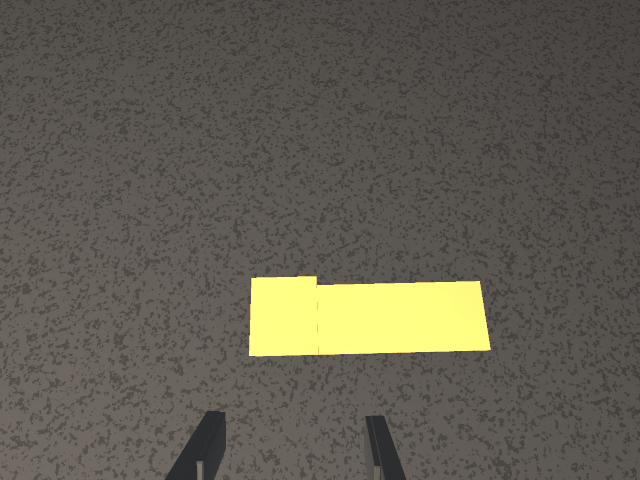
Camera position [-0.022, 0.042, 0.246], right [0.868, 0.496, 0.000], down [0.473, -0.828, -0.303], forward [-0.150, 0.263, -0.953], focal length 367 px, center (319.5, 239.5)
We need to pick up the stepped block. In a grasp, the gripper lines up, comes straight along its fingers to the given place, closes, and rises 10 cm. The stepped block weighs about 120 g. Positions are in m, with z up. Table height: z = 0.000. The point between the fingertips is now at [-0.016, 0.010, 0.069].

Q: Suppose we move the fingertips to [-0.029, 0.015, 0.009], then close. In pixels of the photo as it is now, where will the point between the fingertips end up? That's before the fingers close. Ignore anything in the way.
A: [288, 392]

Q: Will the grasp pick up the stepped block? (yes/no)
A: no

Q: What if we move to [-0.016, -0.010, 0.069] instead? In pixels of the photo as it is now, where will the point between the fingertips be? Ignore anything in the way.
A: [270, 478]

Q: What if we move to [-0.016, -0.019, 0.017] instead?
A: [274, 464]

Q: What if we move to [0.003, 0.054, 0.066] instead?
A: [378, 363]

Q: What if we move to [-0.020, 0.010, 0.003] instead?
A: [296, 407]

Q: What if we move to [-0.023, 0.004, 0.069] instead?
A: [275, 436]

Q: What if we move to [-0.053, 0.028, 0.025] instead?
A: [261, 351]

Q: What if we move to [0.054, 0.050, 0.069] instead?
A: [481, 431]

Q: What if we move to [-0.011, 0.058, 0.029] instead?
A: [349, 342]
